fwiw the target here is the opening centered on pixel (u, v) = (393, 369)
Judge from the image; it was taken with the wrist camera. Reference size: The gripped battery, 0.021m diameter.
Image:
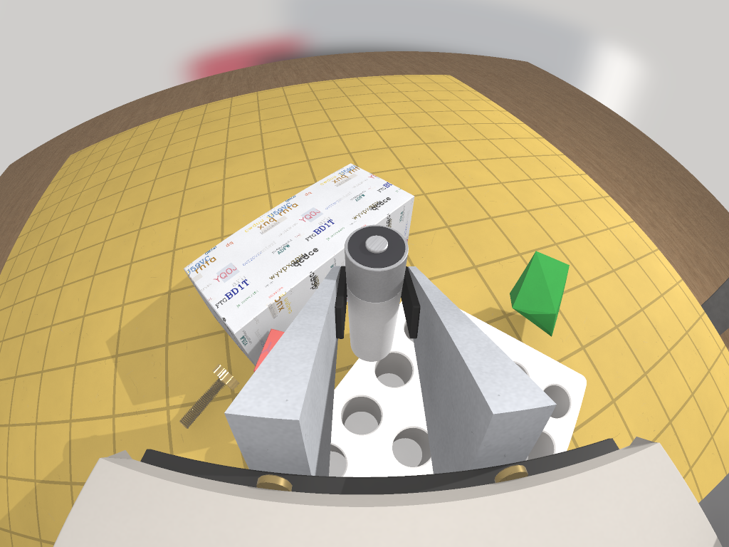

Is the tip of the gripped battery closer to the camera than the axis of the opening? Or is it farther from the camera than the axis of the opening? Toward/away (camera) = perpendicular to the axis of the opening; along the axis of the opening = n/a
farther
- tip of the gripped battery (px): (371, 343)
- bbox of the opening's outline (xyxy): [374, 352, 412, 386]
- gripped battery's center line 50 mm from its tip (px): (374, 282)
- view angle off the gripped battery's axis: 27°
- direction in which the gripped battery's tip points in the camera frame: [-0.02, 0.63, 0.78]
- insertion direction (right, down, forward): [-0.02, 0.62, 0.78]
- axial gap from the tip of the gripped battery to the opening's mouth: 23.6 mm
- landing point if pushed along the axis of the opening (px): (370, 361)
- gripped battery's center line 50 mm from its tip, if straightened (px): (374, 283)
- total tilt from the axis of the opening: 0°
